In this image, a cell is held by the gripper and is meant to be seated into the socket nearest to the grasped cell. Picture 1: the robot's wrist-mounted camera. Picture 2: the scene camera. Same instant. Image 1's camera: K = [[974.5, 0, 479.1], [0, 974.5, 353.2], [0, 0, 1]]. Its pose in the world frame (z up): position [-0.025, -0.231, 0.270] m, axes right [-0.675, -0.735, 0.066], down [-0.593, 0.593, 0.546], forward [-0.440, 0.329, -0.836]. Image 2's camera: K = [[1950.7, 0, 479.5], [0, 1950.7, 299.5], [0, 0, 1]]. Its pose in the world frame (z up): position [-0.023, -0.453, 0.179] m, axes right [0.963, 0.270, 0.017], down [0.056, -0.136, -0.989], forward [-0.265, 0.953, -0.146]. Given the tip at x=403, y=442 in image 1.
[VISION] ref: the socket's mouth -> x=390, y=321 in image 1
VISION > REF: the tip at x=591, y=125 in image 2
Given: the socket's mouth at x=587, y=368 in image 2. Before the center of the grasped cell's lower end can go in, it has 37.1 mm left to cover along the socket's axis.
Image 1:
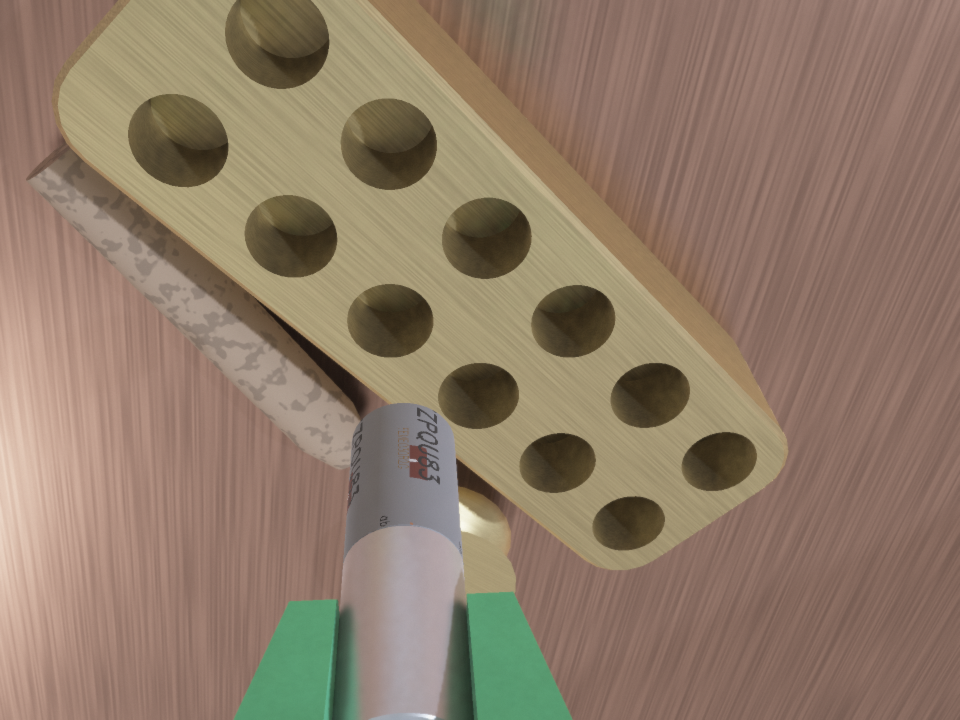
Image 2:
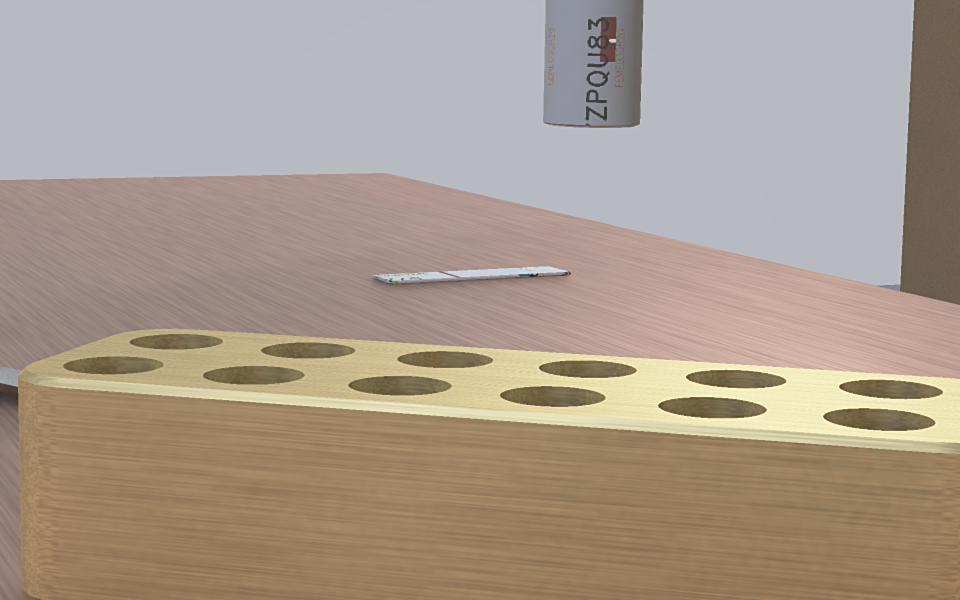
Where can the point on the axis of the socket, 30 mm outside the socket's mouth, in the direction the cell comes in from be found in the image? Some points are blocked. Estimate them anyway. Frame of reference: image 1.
x=388, y=427
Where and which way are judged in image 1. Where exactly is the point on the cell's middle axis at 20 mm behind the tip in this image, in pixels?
x=403, y=544
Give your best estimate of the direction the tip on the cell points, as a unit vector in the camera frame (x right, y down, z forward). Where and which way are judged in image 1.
[-0.07, -0.55, 0.84]
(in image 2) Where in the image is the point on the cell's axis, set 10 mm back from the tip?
x=593, y=56
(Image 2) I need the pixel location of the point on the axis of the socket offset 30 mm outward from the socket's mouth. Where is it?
x=592, y=171
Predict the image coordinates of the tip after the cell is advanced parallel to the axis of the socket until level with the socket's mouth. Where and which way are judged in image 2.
x=585, y=373
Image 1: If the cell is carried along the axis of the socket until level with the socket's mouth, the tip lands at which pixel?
x=403, y=308
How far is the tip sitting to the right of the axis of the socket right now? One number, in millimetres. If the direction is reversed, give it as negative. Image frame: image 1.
2.2
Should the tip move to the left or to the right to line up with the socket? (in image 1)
Left
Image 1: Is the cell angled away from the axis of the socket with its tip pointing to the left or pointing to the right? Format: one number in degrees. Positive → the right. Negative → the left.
0.0
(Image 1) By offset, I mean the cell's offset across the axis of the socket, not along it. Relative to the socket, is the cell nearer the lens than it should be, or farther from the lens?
Nearer
